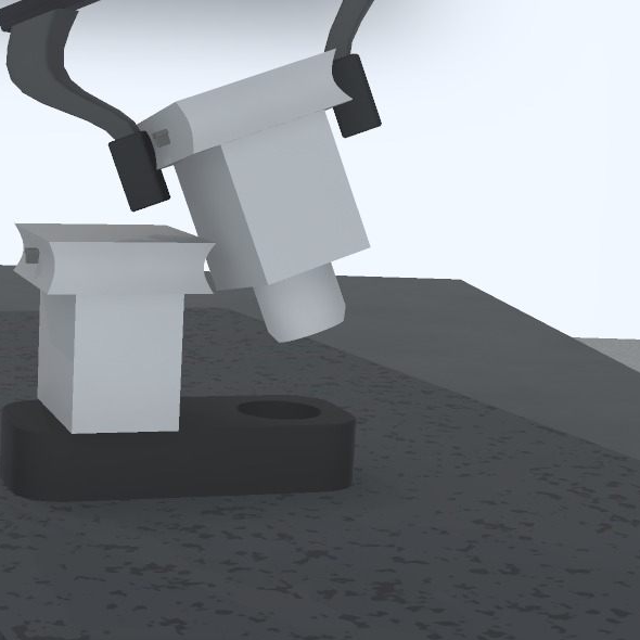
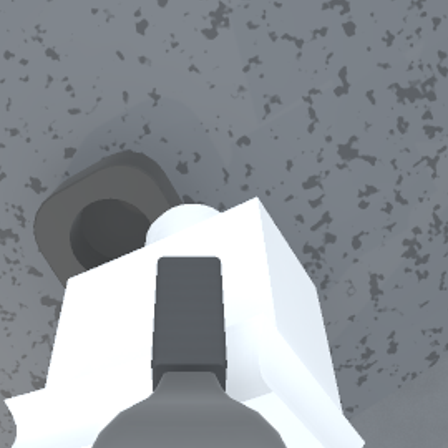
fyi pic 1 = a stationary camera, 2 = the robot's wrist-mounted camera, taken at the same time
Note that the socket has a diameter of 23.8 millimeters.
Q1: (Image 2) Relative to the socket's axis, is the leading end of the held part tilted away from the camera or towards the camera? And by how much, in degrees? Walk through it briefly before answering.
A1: Leading end at (192, 234)
10 mm back along its center line: (192, 264)
If it were straight, that would be at (191, 249)
The difference has a component of 15.5 px away from the camera
At about 4.37 px/mm, that's 15.5 / 4.37 = 3.5 mm
Its tail end leans asin(3.5 / 10) = 20° that way, so its leading end points towards the camera
Final answer: 20° towards

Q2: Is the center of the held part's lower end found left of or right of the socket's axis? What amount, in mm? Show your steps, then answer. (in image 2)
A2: Leading end at (192, 234), socket at (112, 240)
Gap along the axis ≈ 26.2 mm
Pushed straight in, it lands at (193, 203)
Its miss has a component of 70.1 px right
Scale that way ≈ 3.69 px/mm
Offset = 70.1 / 3.69 = 19.0 mm
Final answer: 19.0 mm right

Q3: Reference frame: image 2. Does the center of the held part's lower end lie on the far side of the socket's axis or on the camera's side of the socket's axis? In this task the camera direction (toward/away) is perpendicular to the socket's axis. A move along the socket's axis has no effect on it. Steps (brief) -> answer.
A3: Image 2: leading end at (192, 234), socket at (112, 240)
Image 1: leading end at (310, 330), socket at (279, 409)
Let g be the gap along the axis, d the offset away from image 2's camera, and s the offset to the right in image 2
s ≈ 19.0 mm
In image 2 it looks -8.3 mm out along the axis: 0.35 g + 0.92 d - 0.15 s = -8.3
In image 1 it looks 20.7 mm out along the axis: 0.98 g + 0.08 d - 0.19 s = 20.7
Solving: g = 26.1 mm, d = -15.9 mm
Final answer: camera's side

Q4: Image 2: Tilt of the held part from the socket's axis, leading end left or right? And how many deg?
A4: 6° left
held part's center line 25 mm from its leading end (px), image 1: (279, 238)
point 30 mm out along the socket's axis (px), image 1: (284, 302)
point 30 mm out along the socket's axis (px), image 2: (94, 281)
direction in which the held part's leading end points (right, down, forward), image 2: [0.00, -0.46, 0.89]
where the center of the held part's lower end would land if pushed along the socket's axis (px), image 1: (305, 430)
